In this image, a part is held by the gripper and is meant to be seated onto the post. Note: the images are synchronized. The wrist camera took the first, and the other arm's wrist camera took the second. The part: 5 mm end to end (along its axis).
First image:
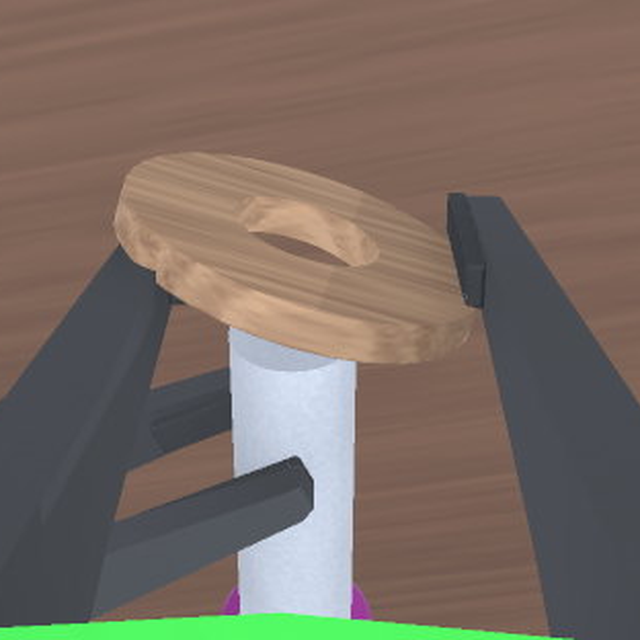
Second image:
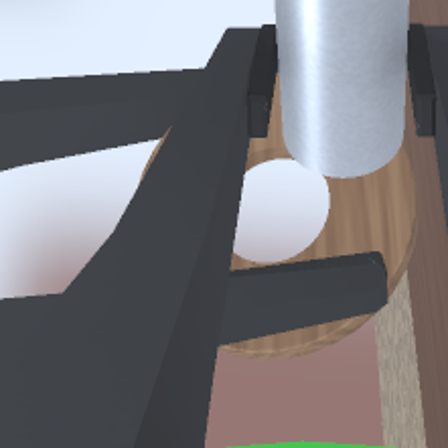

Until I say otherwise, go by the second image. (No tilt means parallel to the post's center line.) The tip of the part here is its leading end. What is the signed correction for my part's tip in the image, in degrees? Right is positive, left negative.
11°

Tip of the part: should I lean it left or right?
Right.

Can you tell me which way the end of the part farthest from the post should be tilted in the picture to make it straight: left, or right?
Left

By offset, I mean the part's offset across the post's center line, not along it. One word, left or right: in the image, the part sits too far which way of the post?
left

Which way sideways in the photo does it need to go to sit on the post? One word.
right

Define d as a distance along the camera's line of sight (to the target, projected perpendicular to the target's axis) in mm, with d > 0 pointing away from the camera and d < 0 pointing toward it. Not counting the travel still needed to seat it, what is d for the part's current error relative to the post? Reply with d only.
1.1

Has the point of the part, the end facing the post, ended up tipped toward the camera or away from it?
Toward the camera

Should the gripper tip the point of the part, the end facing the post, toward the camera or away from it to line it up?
Away from it

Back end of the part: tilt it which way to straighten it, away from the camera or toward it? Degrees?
Toward the camera, 17°
